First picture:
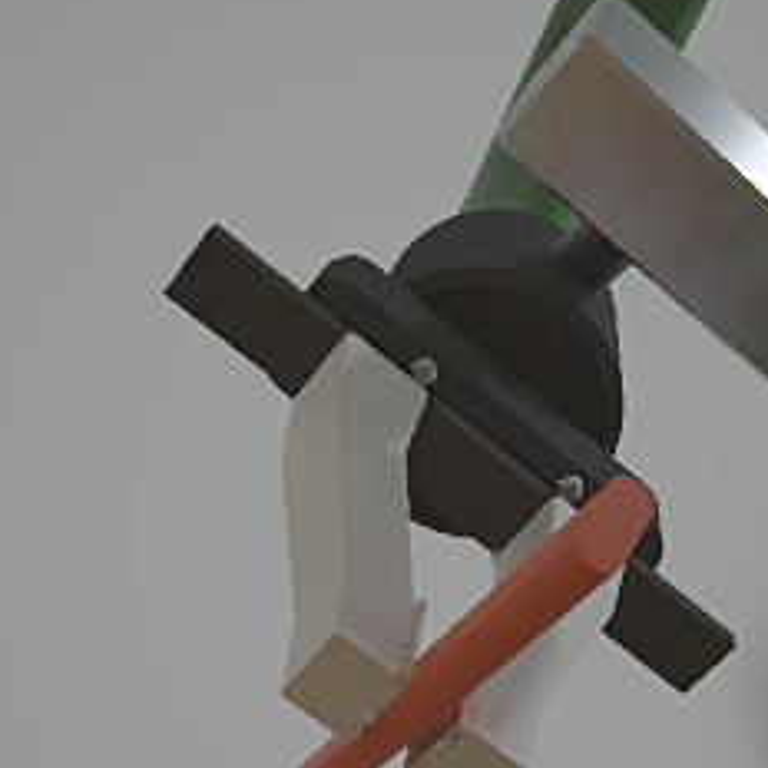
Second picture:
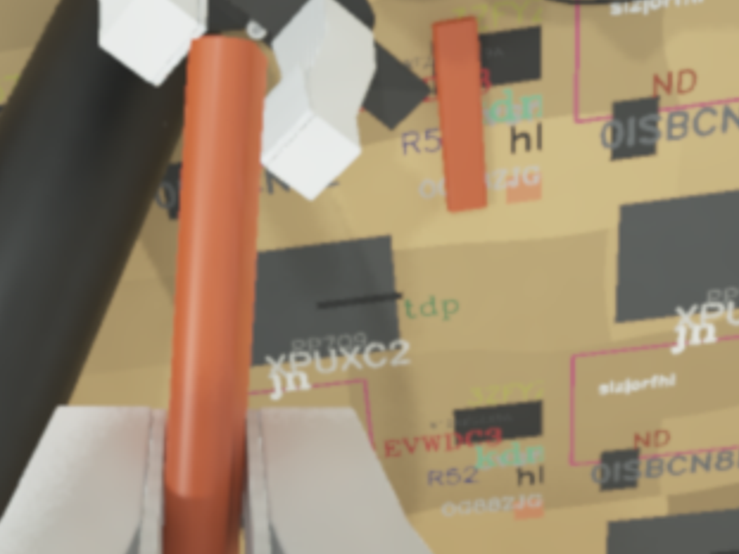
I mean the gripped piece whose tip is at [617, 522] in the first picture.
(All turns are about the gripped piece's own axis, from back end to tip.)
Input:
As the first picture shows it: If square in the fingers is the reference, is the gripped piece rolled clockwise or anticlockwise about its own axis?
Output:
clockwise
